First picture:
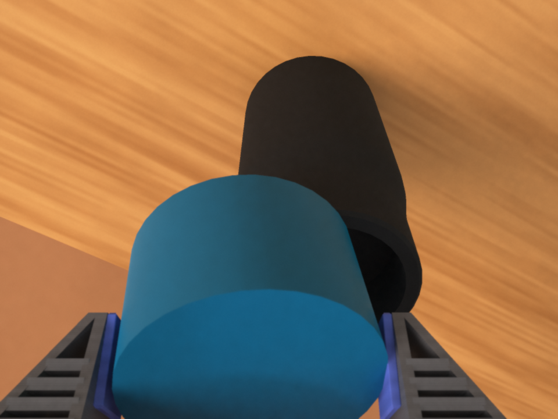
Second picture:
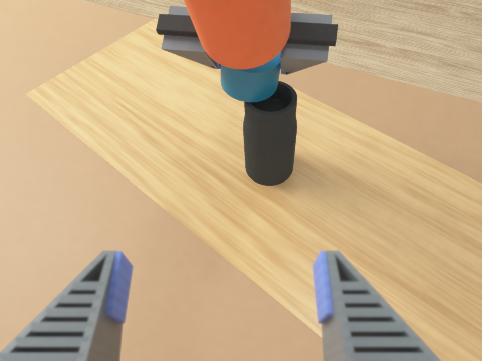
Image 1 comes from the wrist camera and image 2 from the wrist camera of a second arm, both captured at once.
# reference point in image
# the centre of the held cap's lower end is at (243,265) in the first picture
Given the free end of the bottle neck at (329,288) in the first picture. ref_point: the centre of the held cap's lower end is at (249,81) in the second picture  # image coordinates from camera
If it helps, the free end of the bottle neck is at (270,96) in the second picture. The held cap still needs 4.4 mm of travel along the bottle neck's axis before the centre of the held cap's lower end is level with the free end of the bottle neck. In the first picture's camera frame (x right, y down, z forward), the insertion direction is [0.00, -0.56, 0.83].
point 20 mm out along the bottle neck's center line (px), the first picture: (336,356)
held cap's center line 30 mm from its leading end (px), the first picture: (253,384)
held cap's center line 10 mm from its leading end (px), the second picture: (249,72)
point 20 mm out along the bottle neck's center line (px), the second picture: (270,76)
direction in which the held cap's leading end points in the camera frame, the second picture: [-0.05, 0.53, 0.85]
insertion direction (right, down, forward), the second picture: [0.05, 0.59, 0.80]
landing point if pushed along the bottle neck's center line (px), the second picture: (249,85)
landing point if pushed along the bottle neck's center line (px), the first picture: (244,252)
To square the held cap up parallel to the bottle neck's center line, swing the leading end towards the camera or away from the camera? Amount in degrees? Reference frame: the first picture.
away, 3°
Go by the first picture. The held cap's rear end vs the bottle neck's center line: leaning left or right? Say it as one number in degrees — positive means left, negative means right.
-6
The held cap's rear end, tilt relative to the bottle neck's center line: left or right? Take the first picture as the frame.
right
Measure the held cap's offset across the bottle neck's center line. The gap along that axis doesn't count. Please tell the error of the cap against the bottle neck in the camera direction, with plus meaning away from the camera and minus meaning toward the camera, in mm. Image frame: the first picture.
-11 mm
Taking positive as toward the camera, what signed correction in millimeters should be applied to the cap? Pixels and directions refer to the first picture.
-11 mm
